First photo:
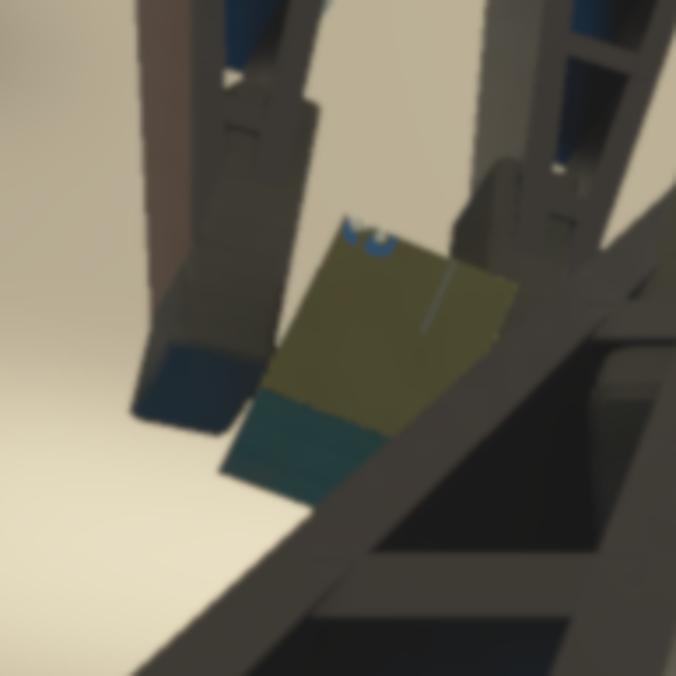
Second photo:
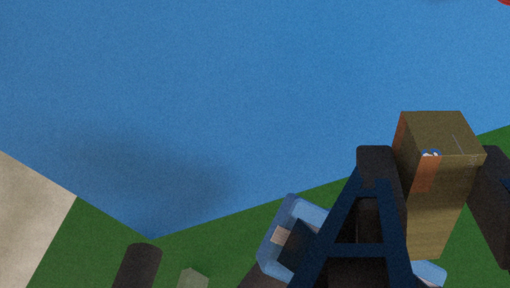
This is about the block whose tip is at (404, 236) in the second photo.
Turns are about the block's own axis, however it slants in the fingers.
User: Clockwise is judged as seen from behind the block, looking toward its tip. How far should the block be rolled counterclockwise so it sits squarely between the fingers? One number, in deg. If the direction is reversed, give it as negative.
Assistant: -11

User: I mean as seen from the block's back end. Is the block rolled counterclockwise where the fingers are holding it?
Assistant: yes
